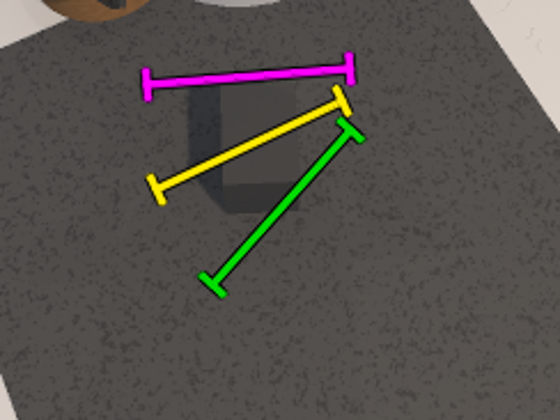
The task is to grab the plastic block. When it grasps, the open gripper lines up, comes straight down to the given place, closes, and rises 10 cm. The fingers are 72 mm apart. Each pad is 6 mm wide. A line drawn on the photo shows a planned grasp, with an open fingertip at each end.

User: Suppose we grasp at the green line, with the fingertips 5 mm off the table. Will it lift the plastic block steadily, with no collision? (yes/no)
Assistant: no
